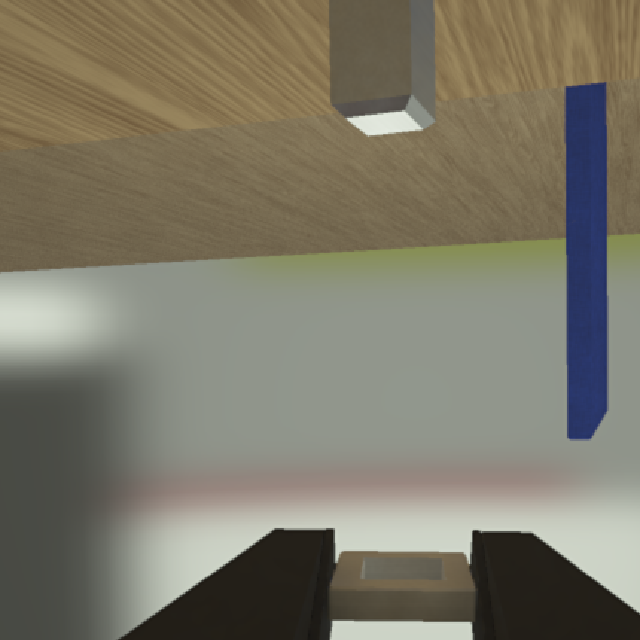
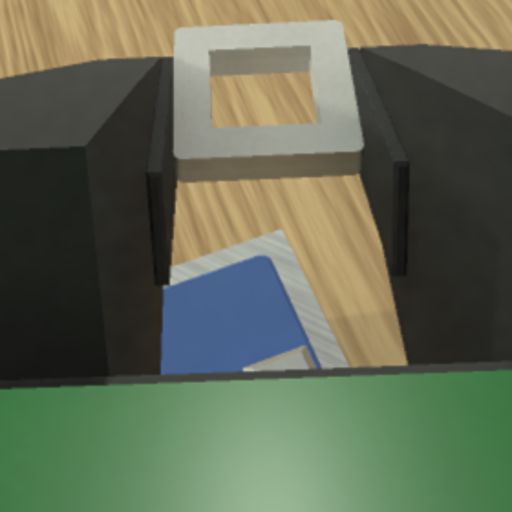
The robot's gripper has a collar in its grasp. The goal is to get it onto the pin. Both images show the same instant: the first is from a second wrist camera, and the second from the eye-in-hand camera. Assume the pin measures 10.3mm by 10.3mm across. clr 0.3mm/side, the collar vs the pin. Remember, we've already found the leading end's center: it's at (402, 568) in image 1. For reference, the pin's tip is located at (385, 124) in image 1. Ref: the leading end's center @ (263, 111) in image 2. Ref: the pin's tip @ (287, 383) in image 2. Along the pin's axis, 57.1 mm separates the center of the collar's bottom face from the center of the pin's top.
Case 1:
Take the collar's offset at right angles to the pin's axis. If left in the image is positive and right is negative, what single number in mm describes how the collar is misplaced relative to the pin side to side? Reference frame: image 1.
-1 mm
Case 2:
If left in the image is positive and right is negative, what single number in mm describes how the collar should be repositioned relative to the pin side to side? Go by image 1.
+1 mm
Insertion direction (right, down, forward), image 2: [0.08, 0.69, 0.71]
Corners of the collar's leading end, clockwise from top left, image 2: (176, 54), (339, 46), (361, 177), (176, 185)
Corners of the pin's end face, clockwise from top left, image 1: (345, 118), (404, 110), (423, 129), (367, 135)
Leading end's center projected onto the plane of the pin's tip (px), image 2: (276, 361)
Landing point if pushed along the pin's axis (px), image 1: (395, 132)
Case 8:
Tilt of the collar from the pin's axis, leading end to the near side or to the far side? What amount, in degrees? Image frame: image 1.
1° to the near side
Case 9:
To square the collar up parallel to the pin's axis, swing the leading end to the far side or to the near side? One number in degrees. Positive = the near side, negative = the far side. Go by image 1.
-1
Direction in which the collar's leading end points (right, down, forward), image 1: [0.02, -1.00, -0.05]
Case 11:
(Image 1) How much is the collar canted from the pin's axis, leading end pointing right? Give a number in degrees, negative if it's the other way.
2
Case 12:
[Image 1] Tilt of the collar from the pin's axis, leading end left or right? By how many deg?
2° right
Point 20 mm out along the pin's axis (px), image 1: (388, 284)
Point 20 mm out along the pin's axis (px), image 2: (284, 315)
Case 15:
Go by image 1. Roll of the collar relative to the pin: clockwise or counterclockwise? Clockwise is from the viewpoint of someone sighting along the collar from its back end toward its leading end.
Clockwise
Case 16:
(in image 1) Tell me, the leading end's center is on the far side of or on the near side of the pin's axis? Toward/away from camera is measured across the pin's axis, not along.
Far side
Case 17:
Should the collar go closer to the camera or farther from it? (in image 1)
Closer
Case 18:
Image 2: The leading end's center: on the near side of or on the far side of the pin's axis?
Far side
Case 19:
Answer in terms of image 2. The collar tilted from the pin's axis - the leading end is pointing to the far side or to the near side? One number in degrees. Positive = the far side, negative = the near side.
-1
